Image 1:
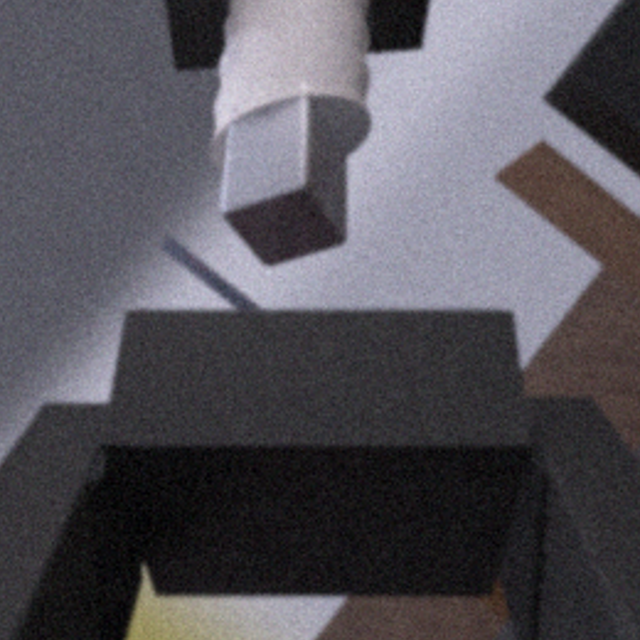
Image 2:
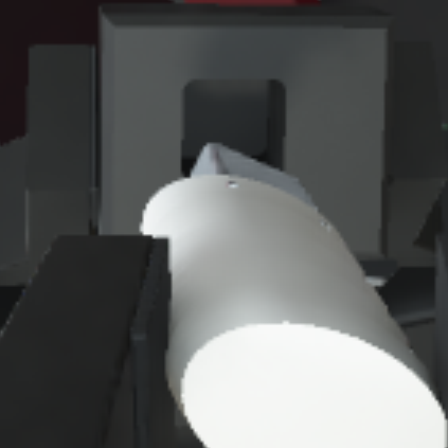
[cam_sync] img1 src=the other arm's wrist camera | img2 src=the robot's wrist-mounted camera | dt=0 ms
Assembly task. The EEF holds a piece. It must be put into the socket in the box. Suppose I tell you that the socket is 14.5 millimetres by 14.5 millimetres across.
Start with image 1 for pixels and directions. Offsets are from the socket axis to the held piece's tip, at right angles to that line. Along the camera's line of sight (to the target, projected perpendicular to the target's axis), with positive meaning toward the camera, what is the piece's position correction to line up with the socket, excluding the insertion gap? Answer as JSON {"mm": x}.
{"mm": -5}
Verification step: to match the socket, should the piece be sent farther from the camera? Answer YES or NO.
YES
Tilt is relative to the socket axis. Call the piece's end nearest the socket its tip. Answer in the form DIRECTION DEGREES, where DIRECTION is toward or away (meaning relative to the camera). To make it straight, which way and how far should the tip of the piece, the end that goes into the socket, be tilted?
toward 2
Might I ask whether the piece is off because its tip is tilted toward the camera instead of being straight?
No
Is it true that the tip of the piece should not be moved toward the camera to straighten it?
No
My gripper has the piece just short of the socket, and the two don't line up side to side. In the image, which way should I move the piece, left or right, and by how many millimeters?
Right, 3 mm
